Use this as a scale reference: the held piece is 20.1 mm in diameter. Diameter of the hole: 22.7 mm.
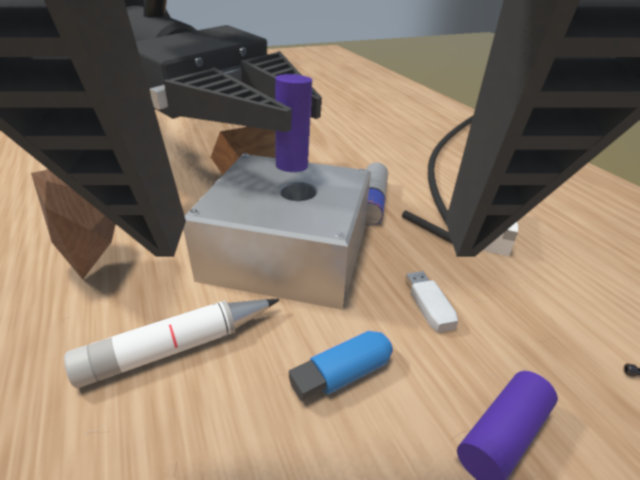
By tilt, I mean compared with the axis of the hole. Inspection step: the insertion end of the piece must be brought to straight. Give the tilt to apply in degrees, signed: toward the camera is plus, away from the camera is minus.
-3°
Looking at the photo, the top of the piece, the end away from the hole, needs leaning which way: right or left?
left
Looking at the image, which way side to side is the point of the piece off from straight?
Left
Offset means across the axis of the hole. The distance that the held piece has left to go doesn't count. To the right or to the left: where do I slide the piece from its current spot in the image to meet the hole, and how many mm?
To the right, 3.9 mm
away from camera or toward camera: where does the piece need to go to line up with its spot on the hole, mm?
toward camera, 3.7 mm
